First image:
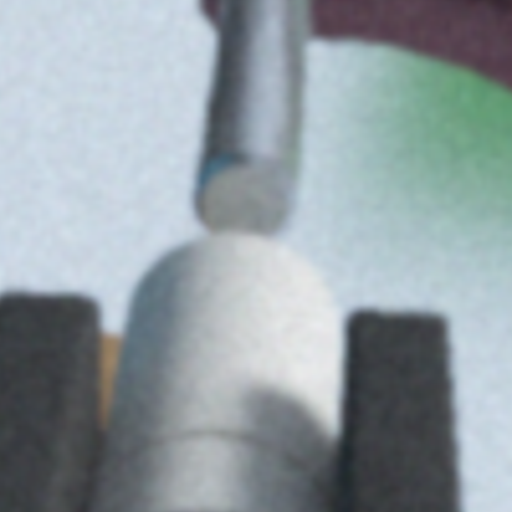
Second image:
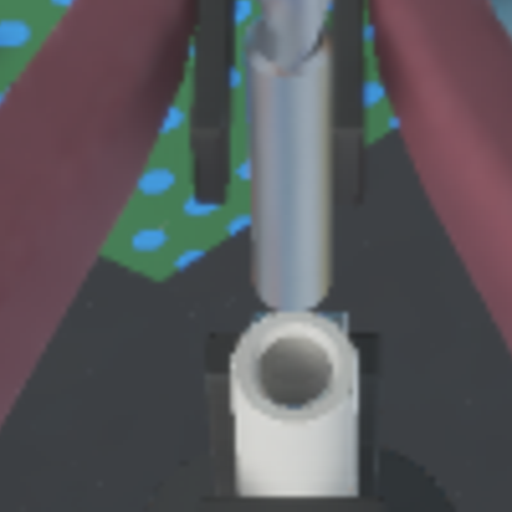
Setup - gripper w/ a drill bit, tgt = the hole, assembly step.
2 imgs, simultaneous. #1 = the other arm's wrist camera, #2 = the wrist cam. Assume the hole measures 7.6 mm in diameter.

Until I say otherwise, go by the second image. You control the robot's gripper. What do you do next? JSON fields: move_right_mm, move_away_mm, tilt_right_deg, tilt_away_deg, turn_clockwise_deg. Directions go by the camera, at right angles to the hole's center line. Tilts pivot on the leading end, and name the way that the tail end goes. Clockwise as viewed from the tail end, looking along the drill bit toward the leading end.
{"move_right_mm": 0.1, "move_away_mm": 0.0, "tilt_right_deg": 0, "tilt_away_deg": 0, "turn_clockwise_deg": 0}
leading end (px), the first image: (245, 205)
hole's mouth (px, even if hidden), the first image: (232, 322)
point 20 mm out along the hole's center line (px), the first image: (247, 178)
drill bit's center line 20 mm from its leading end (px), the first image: (257, 86)
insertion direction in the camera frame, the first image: [0.06, 0.48, -0.88]
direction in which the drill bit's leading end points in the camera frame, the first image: [0.06, 0.48, -0.88]
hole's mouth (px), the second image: (294, 365)
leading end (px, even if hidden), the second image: (292, 282)
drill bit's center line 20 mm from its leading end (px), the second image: (290, 160)
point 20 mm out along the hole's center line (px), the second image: (293, 257)
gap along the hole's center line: 15.8 mm
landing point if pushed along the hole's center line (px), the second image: (293, 365)
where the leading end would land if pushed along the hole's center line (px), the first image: (233, 321)
